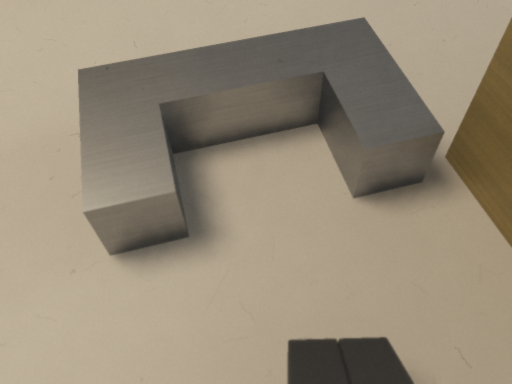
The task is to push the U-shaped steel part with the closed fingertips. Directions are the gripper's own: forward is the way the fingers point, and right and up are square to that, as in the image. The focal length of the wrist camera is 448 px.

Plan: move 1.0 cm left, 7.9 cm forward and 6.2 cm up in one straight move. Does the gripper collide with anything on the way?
Yes

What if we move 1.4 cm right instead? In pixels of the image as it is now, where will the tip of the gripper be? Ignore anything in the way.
(404, 375)
